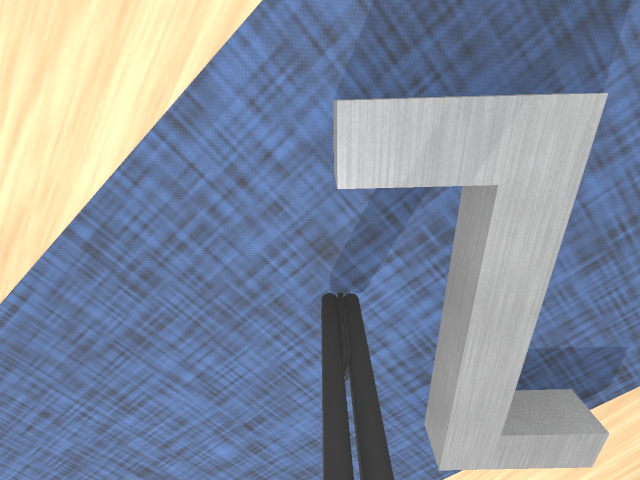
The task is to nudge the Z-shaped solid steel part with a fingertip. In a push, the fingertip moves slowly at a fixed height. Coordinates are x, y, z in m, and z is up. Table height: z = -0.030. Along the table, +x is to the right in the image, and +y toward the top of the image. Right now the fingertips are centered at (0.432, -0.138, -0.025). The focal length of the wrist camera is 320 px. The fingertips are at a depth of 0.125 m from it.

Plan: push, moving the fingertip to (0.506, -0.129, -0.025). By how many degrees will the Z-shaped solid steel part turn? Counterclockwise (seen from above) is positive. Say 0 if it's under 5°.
-17

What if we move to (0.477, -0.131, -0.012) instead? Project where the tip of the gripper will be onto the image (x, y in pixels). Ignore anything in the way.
(470, 309)
